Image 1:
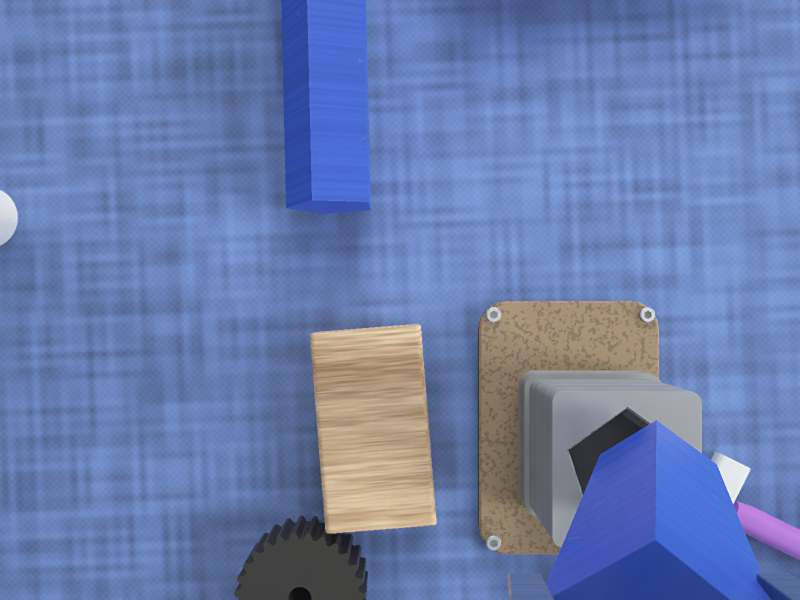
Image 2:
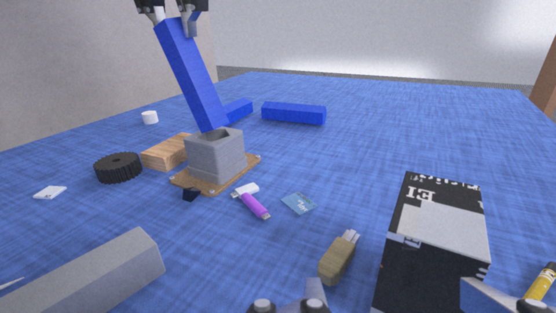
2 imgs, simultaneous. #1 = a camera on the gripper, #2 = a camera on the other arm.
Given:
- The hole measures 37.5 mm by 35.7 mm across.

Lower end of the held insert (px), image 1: (656, 477)
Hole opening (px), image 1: (627, 469)
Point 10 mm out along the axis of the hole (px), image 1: (639, 478)
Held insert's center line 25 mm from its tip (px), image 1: (656, 498)
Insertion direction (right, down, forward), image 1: [0.00, 0.00, 1.00]
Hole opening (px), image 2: (213, 134)
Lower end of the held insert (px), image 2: (216, 127)
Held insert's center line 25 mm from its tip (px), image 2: (206, 106)
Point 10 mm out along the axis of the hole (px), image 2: (212, 126)
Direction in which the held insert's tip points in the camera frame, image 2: [0.35, 0.90, 0.27]
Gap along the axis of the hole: 9 mm
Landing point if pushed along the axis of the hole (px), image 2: (217, 135)
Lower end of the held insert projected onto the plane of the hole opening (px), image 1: (644, 469)
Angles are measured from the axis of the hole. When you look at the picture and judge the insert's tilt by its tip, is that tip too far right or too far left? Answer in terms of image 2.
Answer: The tip is too far right.
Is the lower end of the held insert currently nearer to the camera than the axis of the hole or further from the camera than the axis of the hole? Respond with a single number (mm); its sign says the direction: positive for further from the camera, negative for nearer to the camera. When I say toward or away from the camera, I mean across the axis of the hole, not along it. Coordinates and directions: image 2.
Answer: -4
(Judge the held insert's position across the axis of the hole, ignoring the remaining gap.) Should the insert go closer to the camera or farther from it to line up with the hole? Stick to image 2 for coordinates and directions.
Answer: Farther
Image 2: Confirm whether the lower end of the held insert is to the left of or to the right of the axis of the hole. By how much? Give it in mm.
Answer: 4 mm right
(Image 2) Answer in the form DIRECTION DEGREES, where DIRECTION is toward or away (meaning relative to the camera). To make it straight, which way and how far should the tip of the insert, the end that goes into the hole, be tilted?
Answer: away 16.9
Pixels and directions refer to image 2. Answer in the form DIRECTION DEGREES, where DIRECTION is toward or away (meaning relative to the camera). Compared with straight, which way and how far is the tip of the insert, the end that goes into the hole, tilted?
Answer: toward 16.9
